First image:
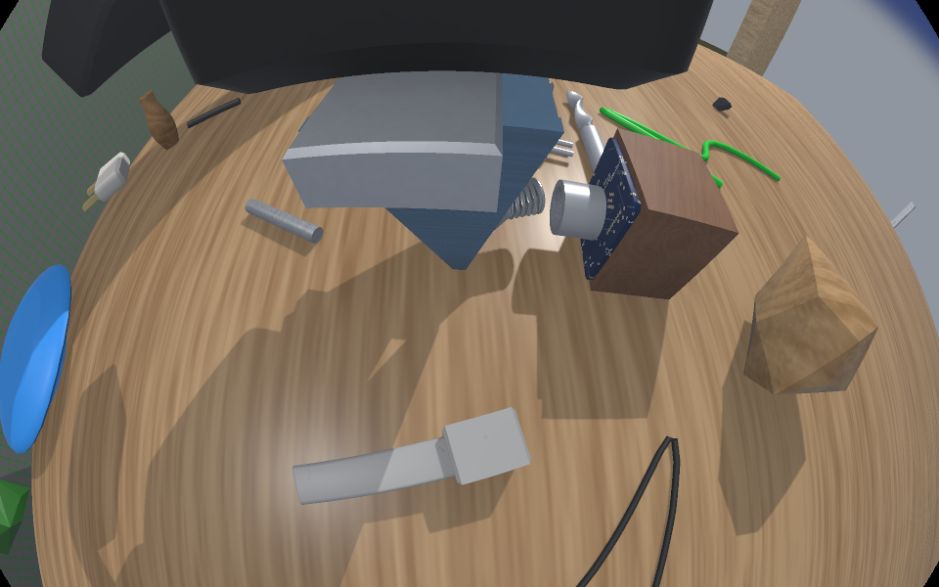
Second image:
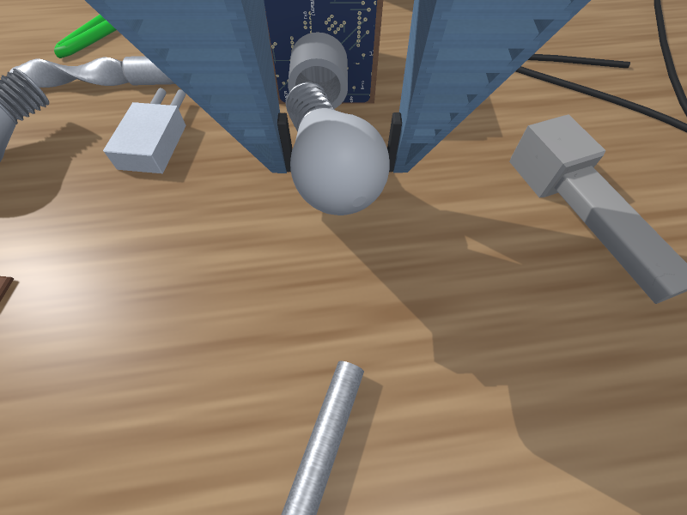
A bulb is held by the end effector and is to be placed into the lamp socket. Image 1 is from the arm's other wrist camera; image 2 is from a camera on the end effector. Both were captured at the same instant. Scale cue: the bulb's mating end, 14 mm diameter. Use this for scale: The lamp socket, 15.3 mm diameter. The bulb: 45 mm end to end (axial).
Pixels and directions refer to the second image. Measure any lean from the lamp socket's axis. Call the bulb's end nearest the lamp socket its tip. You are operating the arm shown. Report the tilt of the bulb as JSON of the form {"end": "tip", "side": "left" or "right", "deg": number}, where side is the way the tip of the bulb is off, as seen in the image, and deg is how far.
{"end": "tip", "side": "left", "deg": 21}
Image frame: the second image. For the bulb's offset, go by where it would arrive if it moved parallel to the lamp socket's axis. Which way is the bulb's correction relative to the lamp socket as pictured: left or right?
Right
